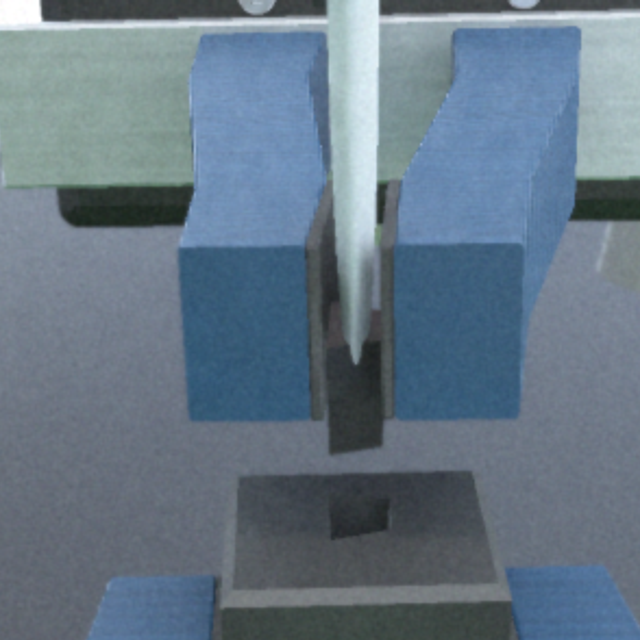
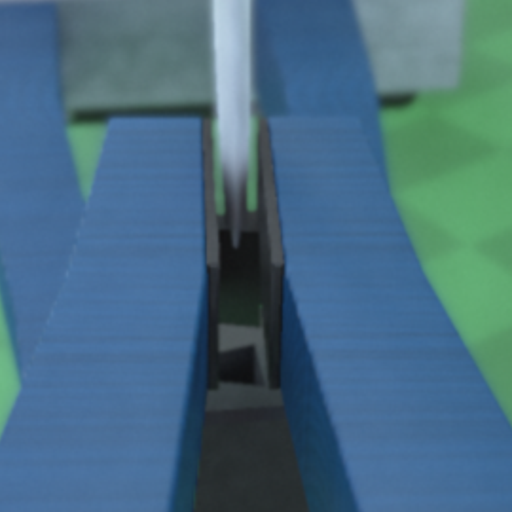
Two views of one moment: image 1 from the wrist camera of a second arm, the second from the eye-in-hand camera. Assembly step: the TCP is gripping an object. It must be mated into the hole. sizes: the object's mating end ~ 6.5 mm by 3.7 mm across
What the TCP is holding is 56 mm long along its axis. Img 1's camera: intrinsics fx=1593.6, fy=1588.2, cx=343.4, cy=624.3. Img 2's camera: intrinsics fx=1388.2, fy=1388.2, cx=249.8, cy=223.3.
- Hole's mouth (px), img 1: (360, 515)
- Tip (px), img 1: (357, 432)
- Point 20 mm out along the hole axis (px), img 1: (359, 246)
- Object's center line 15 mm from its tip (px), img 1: (355, 237)
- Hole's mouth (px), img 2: (235, 366)
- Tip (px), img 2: (237, 315)
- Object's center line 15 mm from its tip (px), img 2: (234, 147)
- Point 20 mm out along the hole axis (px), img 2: (232, 160)
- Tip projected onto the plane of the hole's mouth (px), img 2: (238, 373)
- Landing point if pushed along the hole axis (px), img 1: (357, 506)
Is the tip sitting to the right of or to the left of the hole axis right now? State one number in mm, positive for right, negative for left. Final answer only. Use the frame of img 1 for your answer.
-0.2
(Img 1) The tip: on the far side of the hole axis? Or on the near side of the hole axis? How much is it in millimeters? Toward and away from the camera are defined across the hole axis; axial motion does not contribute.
Far side, 1.3 mm
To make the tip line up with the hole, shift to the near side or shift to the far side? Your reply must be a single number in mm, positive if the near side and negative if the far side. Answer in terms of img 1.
1.3
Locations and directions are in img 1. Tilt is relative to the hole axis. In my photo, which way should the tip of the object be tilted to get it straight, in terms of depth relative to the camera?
Toward the camera
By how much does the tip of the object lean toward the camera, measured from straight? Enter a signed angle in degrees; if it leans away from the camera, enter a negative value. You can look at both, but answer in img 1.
-8°
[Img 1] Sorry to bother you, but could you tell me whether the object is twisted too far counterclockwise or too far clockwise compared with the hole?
Clockwise
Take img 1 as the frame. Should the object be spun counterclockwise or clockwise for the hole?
Counterclockwise
